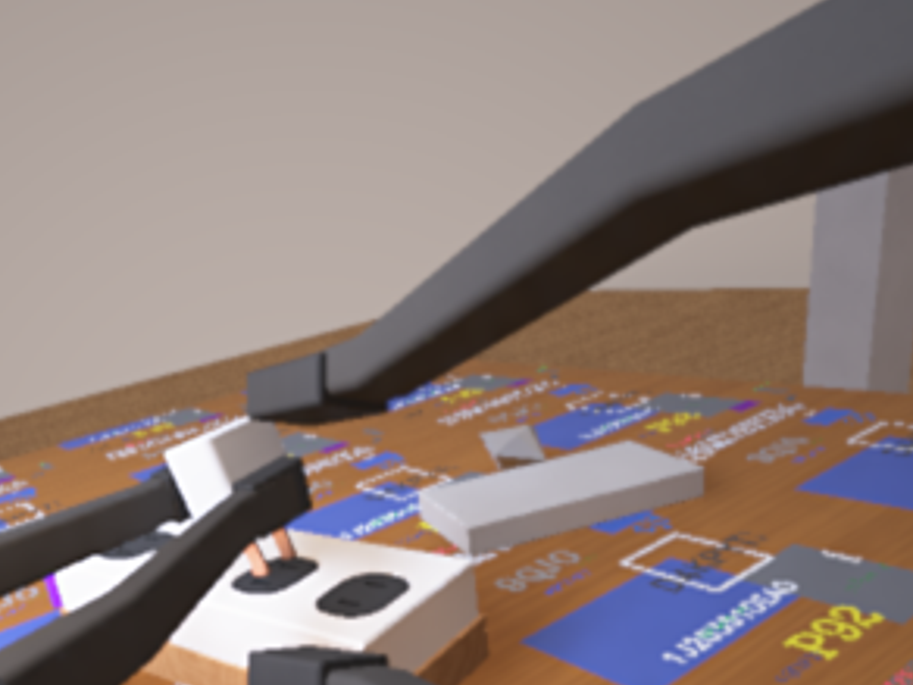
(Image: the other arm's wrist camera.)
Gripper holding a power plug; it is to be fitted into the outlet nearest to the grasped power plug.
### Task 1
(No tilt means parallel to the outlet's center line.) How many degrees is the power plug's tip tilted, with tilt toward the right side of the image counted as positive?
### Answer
13°
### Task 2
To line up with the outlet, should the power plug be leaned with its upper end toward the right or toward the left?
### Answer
Its upper end should be leaned toward the right.
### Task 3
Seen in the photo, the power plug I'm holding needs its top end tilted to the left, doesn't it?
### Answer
No
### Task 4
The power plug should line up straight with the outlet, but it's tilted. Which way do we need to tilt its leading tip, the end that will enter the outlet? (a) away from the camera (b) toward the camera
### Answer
a
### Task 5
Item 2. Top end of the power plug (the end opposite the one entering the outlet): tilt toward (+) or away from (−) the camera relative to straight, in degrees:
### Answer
-11°
